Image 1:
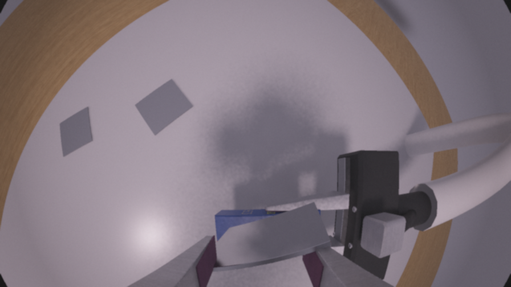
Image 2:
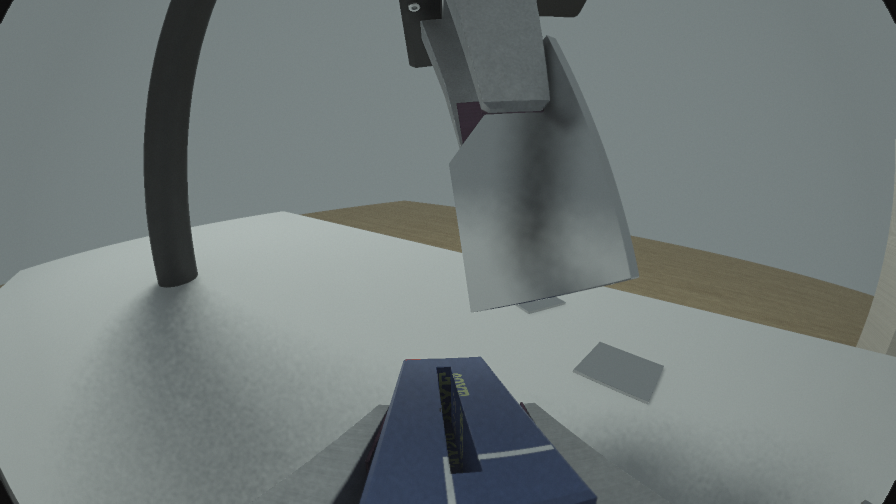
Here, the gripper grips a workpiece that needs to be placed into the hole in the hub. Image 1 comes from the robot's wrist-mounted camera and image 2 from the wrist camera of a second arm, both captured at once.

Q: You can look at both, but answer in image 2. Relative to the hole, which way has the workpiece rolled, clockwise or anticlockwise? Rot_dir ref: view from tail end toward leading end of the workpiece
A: anticlockwise
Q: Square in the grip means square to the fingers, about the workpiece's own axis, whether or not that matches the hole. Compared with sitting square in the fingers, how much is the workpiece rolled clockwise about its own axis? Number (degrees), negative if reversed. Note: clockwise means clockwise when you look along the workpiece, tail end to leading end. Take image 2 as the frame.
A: -21
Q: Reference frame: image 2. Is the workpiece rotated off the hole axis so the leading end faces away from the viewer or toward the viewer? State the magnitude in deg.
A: 5 deg toward
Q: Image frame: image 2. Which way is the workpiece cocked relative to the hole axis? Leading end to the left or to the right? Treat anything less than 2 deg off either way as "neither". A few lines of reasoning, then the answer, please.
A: Leading end at x=529, y=302
50 mm back along its center line: x=492, y=122
If it were straight, that would be at x=515, y=111
The difference has a component of 22.4 px to the left
At about 3.59 px/mm, that's 22.4 / 3.59 = 6.2 mm
Its tail end leans asin(6.2 / 50) = 7° that way, so its leading end points to the right
Final answer: right
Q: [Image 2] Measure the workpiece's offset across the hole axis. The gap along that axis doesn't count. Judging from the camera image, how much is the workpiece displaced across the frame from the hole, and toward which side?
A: 19.1 mm toward the right
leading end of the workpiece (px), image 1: x=270, y=218
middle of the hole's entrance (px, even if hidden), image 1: x=269, y=232
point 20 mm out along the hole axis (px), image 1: x=269, y=242
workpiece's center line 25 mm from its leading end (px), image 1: x=265, y=234
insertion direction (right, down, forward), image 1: [0.09, 0.15, 0.98]
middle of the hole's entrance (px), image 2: x=450, y=399
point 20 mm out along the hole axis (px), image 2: x=448, y=319
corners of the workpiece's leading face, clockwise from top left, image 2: x=471, y=312, x=630, y=279, x=639, y=277, x=478, y=311
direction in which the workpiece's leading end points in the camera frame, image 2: [0.13, 0.97, -0.21]
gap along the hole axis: 23.4 mm
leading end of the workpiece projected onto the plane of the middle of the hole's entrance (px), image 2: x=528, y=395
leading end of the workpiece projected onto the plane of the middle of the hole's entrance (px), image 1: x=270, y=210
